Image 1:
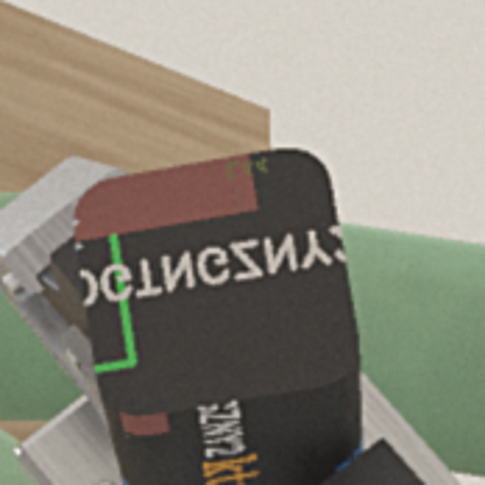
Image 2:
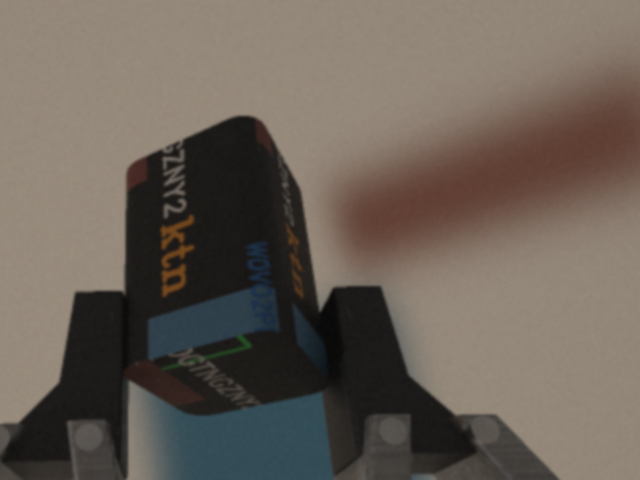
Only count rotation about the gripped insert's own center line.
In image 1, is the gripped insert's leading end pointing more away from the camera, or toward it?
Toward

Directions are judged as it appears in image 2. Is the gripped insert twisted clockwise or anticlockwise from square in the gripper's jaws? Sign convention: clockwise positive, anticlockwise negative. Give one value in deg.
-29.8

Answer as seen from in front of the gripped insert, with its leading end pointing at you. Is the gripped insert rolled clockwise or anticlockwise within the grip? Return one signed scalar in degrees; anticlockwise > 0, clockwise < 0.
-29.8
